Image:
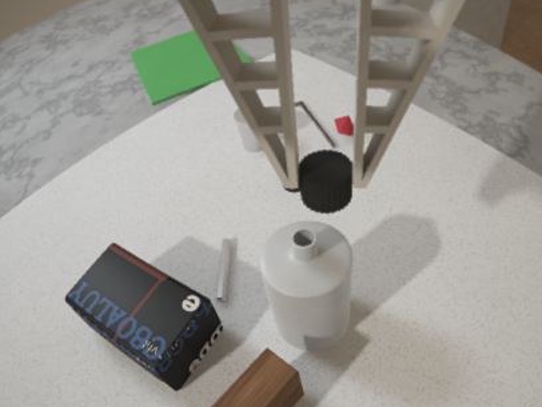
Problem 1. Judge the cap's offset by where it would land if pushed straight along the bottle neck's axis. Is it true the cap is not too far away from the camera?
Yes
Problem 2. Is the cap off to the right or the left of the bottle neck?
It's off to the right.
